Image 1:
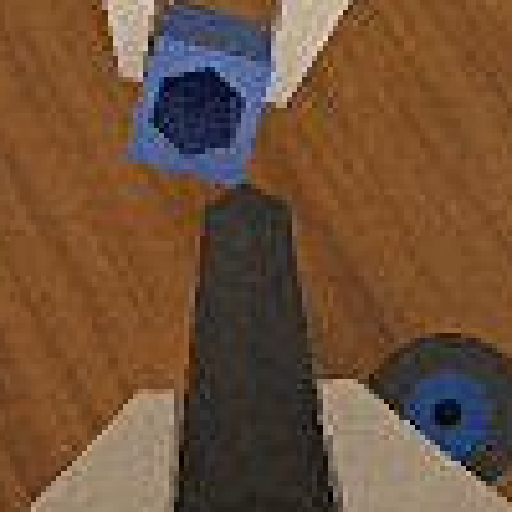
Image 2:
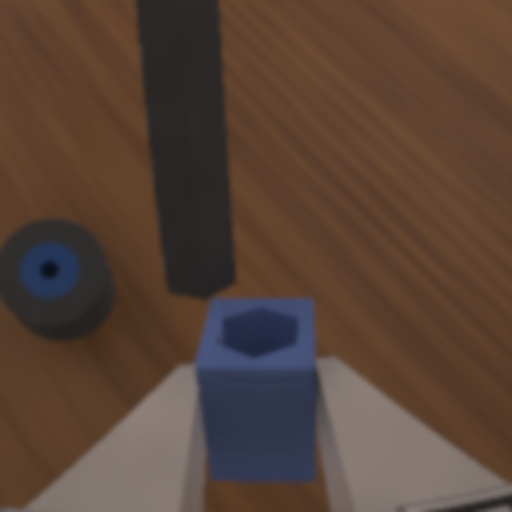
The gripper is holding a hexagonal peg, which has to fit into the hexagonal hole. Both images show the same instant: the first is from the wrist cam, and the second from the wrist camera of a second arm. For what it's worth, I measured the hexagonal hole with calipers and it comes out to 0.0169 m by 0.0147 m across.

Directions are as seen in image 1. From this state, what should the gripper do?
Swing the hexagonal peg's tail end 5 degrees away from the camera, pivoting on its tip. Roll it 17 degrees clockwise, as seen from its tail end. Shift the hexagonal peg 9.2 mm left and 20.5 mm toward the camera. Then slide it straight in.
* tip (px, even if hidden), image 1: (246, 226)
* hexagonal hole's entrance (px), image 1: (197, 112)
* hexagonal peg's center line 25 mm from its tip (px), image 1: (247, 276)
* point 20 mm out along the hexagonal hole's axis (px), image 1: (192, 151)
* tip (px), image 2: (199, 279)
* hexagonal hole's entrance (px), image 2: (258, 331)
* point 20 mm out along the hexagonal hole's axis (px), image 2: (251, 239)
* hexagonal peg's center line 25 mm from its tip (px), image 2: (189, 176)
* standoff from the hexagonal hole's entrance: 0.8 mm
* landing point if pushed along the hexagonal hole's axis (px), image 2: (200, 282)
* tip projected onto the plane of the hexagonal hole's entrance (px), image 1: (246, 224)
